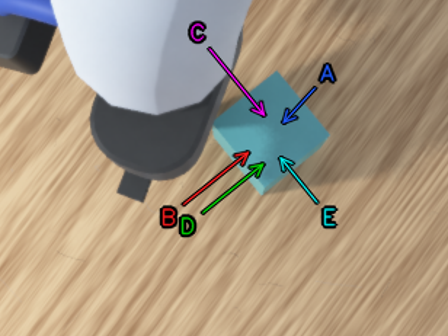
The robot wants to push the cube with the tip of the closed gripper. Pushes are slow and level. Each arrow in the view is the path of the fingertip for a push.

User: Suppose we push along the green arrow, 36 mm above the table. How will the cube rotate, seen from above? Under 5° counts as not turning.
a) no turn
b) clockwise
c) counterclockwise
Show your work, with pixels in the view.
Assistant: The push goes from (202, 212) to (262, 164).
In the view, it goes mostly right.
The center of mass is at (268, 136).
The push's line passes below the center of mass.
Pushing right, below the center of mass, turns it counterclockwise.
Answer: c
